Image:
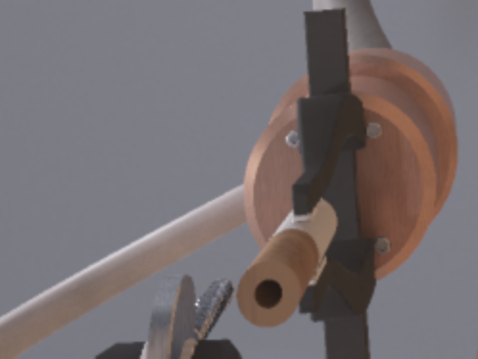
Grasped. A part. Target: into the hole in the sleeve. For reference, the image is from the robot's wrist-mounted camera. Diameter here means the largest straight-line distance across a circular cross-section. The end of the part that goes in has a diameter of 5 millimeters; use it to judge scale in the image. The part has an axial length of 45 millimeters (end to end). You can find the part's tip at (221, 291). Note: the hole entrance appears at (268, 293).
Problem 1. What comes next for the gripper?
Swing the part's back end 5.4° left and 5.4° down in the image, pivoting on its tip. Shift the part 7.5 mm right and 2.7 mm down in the image. Then slide it straight in.
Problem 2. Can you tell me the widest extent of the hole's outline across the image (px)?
30
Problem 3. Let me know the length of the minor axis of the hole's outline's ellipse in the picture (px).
28
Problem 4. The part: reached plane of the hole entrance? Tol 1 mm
No
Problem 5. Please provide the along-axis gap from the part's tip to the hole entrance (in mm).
6.2
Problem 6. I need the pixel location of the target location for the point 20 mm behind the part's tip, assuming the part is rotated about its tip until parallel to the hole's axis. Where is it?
(185, 336)
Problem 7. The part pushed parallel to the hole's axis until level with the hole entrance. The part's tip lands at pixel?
(230, 280)
